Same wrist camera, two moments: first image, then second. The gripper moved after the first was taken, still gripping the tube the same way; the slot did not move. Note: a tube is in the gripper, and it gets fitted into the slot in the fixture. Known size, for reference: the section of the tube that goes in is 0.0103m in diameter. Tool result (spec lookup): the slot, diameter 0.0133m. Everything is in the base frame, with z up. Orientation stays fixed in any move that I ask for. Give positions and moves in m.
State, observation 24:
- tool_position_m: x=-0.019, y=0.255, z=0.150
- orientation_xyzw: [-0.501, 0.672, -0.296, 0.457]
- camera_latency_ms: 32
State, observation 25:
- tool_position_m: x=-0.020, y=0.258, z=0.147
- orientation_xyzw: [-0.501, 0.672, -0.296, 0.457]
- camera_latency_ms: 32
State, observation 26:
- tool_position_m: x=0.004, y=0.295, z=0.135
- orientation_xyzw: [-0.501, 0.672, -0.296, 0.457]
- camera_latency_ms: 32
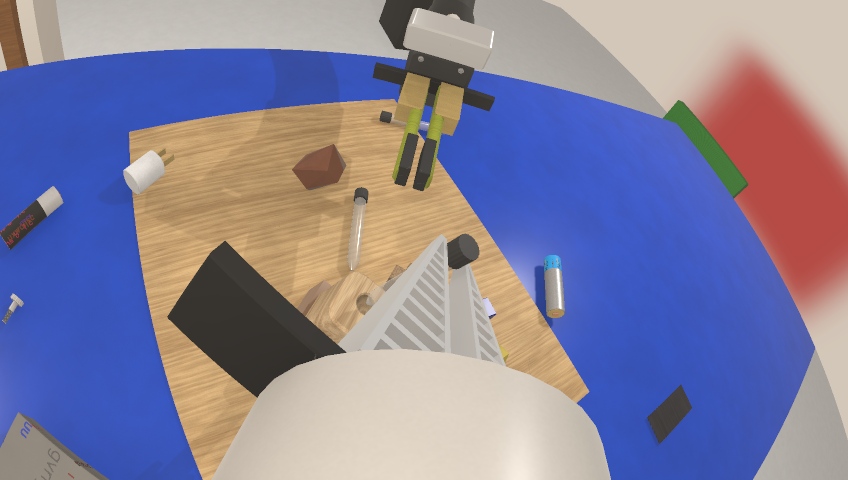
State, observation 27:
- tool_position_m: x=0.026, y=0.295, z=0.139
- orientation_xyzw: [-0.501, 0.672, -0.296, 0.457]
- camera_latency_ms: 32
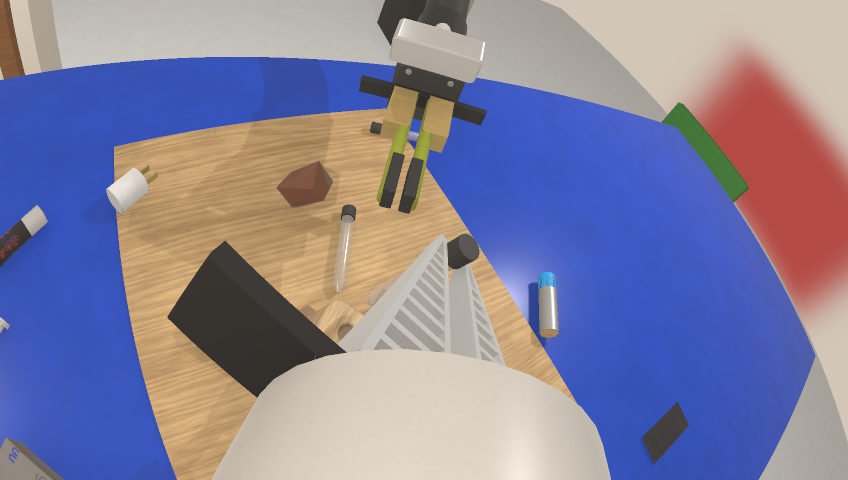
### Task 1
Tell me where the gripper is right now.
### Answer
x=0.026, y=0.295, z=0.139
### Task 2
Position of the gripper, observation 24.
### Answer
x=-0.019, y=0.255, z=0.150
